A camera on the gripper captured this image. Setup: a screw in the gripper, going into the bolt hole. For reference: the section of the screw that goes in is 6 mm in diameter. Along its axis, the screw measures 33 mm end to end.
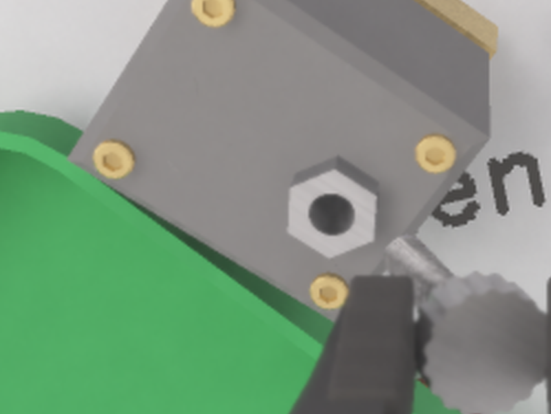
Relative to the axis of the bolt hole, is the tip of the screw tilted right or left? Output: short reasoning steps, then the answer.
Tip at (404, 256)
30 mm back along its center line: (479, 341)
If it were straight, that would be at (389, 385)
The difference has a component of 79.8 px right
At about 9.35 px/mm, that's 79.8 / 9.35 = 8.5 mm
Its back end leans asin(8.5 / 30) = 16° that way, so its tip points left
Answer: Left
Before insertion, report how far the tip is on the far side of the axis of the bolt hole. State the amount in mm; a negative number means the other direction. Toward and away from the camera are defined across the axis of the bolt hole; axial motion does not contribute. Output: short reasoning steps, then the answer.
Tip at (404, 256), bolt hole at (331, 214)
Gap along the axis ≈ 13.3 mm
Pushed straight in, it lands at (410, 212)
Its miss has a component of 16.7 px to the near side
Scale that way ≈ 6.48 px/mm
Offset = 16.7 / 6.48 = 2.6 mm
Answer: -2.6
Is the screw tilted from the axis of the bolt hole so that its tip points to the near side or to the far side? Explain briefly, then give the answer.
Tip at (404, 256)
30 mm back along its center line: (479, 341)
If it were straight, that would be at (389, 385)
The difference has a component of 49.8 px to the near side
At about 7.99 px/mm, that's 49.8 / 7.99 = 6.2 mm
Its back end leans asin(6.2 / 30) = 12° that way, so its tip points to the far side
Answer: Far side
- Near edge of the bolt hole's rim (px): (335, 193)
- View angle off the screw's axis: 24 deg
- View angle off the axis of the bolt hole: 26 deg
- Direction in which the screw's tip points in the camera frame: [-0.32, -0.27, 0.91]
